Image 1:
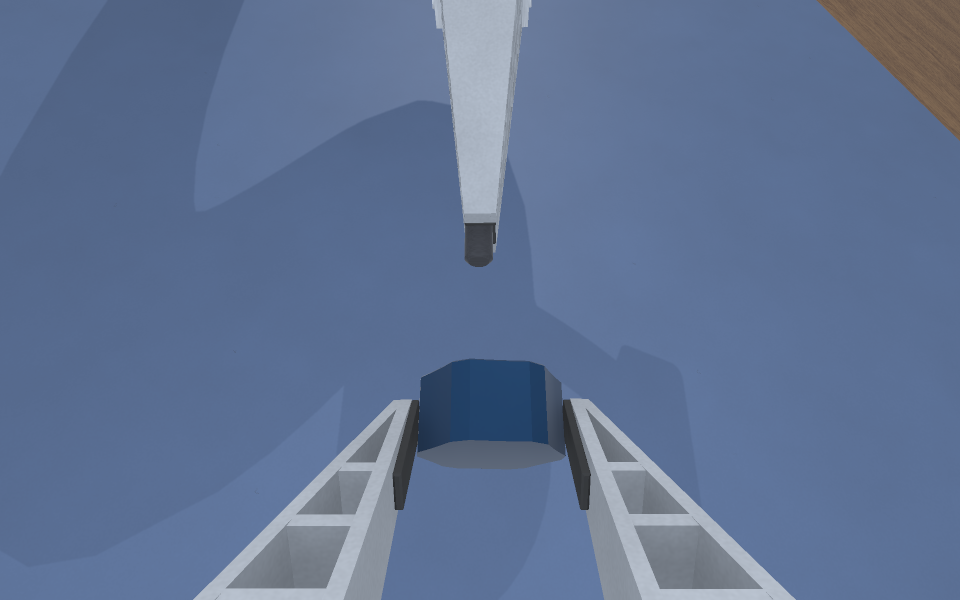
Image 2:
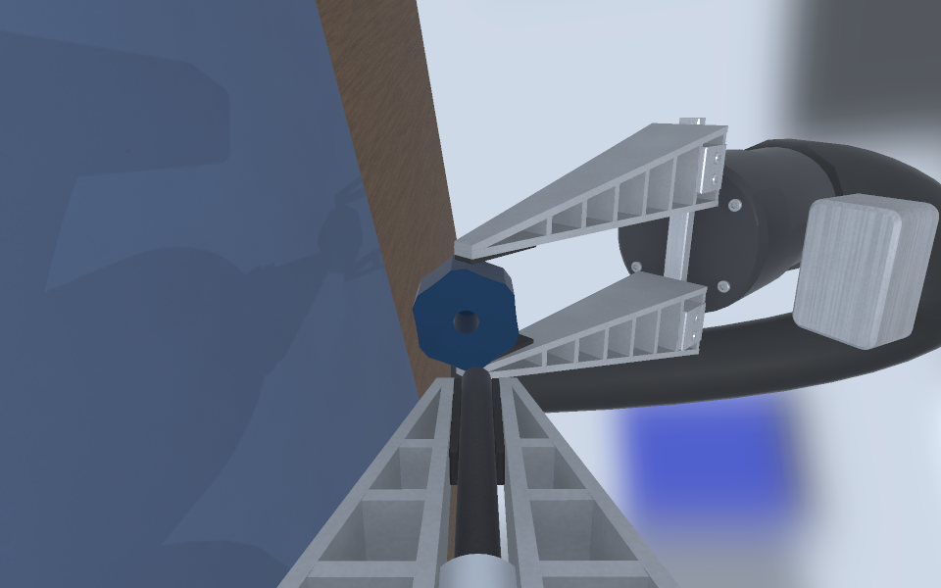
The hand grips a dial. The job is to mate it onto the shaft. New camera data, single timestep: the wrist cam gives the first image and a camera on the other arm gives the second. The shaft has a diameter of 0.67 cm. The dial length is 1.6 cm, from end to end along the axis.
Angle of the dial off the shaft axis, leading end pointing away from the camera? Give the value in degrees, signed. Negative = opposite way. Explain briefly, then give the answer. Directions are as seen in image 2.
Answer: Leading end at [466, 322]
10 mm back along its center line: [466, 309]
If it were straight, that would be at [466, 309]
The difference has a component of 0.0 px away from the camera
At about 3.19 px/mm, that's 0.0 / 3.19 = 0.0 mm
Its rear end leans asin(0.0 / 10) = 0° that way
Answer: 0
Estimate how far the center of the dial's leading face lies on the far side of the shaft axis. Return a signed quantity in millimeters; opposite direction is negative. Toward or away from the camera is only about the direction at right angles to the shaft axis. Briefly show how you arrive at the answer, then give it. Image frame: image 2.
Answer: Image 2: leading end at [466, 322], shaft at [476, 378]
Image 1: leading end at [490, 381], shaft at [478, 262]
Let g be the gap along the axis, d the offset away from image 2's camera, and s the offset to the right in image 2
s ≈ -2.9 mm
In image 2 it looks 15.4 mm out along the axis: 0.46 g - 0.89 d - 0.02 s = 15.4
In image 1 it looks 26.1 mm out along the axis: 0.87 g + 0.02 d - 0.49 s = 26.1
Solving: g = 28.4 mm, d = -2.5 mm
Answer: -2.5
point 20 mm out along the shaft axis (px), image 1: [478, 340]
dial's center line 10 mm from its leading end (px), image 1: [491, 427]
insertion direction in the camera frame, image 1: [0.00, -0.90, 0.44]
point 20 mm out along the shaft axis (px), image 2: [476, 343]
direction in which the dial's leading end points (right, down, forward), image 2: [-0.01, 0.33, -0.95]
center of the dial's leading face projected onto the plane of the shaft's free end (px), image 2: [464, 368]
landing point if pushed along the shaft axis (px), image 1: [489, 267]
